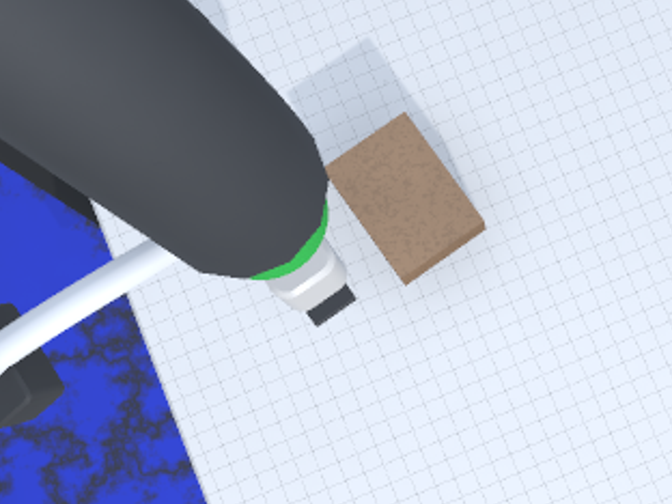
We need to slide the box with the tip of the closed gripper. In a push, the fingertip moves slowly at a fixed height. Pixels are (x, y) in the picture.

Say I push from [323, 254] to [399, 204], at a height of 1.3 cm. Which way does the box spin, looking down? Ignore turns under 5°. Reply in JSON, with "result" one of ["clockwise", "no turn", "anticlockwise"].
{"result": "no turn"}
